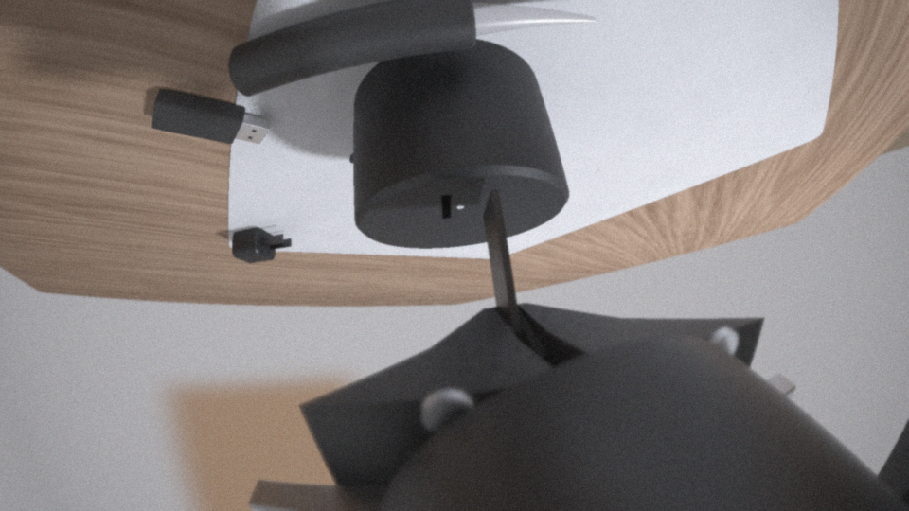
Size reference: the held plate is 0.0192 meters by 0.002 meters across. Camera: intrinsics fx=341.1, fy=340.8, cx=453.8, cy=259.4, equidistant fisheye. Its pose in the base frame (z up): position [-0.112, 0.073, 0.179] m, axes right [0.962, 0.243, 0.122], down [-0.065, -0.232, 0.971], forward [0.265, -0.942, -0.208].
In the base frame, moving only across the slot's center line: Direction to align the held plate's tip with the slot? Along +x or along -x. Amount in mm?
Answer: 9.4 mm -x
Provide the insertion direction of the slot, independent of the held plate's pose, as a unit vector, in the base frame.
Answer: [0.00, 0.00, -1.00]
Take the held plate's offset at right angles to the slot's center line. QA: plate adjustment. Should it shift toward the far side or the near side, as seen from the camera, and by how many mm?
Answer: Far side, 7.7 mm
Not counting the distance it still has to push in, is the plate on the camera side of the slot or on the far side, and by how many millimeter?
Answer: On the camera side, 7.7 mm.
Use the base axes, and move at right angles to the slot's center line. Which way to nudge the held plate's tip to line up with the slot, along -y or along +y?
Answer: -y
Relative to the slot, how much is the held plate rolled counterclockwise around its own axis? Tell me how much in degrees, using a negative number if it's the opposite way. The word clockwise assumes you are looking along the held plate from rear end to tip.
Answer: 0
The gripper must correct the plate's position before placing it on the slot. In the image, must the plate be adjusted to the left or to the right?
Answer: To the left
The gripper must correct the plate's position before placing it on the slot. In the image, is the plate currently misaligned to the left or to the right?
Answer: To the right
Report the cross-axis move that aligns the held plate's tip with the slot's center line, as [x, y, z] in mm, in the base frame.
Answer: [-9.4, -11.5, 0.0]
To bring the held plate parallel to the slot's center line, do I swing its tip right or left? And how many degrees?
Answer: 0 degrees
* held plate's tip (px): [489, 203]
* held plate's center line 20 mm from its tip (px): [501, 273]
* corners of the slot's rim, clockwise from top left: [441, 195], [451, 194], [451, 218], [442, 219]
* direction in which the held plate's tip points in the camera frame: [-0.12, -0.97, 0.21]
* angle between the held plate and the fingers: 62 degrees
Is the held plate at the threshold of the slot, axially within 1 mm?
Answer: no
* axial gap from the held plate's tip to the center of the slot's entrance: 3.5 mm
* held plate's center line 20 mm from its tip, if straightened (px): [501, 273]
